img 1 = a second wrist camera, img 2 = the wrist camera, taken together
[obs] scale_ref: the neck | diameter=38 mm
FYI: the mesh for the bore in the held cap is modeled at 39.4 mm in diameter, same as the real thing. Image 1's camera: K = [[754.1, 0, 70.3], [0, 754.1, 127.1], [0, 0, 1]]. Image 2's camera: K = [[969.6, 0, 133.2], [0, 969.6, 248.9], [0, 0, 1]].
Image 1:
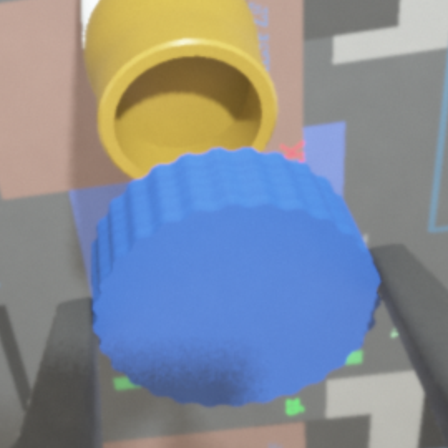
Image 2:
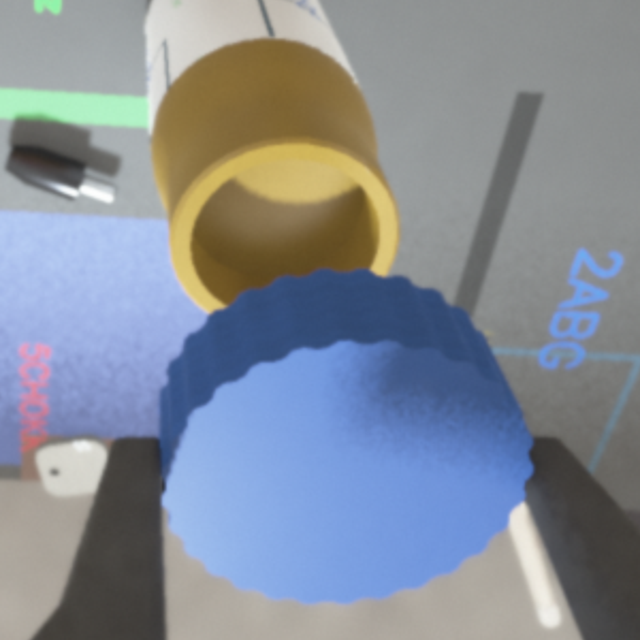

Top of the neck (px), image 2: (284, 243)
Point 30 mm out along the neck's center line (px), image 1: (209, 212)
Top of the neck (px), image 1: (187, 121)
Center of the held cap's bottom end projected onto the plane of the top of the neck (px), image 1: (188, 124)
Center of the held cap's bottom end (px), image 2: (325, 407)
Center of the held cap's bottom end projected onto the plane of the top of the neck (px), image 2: (284, 240)
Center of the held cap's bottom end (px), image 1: (220, 254)
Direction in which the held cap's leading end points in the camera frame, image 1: [0.00, -0.54, 0.84]
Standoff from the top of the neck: 40 mm
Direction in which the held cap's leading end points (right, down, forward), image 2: [0.00, -0.54, 0.84]
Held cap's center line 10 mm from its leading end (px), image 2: (339, 463)

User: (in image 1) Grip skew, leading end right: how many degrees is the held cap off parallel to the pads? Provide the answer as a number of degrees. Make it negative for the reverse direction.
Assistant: 0
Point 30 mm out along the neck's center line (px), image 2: (313, 360)
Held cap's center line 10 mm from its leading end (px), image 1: (231, 298)

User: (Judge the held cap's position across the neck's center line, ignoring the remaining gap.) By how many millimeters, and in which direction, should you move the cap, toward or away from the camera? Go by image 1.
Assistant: 1 mm toward the camera

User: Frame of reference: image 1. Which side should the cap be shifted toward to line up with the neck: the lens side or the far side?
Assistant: the lens side

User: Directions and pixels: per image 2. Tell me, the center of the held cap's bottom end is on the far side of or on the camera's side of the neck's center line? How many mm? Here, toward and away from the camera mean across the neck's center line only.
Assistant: Camera's side, 1 mm
